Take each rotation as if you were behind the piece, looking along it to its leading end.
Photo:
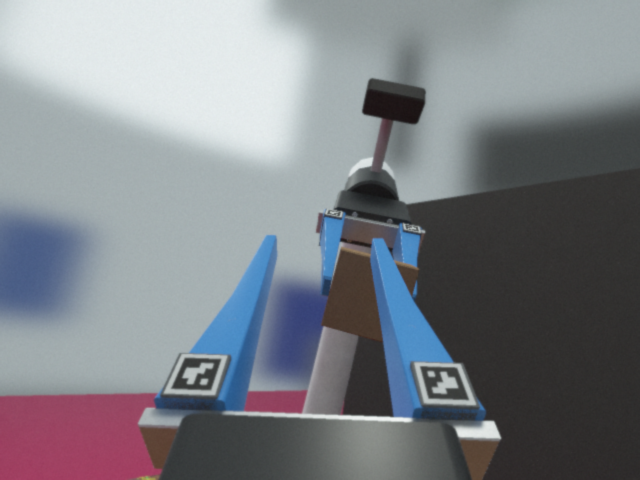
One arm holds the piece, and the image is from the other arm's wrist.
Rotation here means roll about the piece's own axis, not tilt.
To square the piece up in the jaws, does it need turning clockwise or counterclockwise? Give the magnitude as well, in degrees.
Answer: 3° clockwise
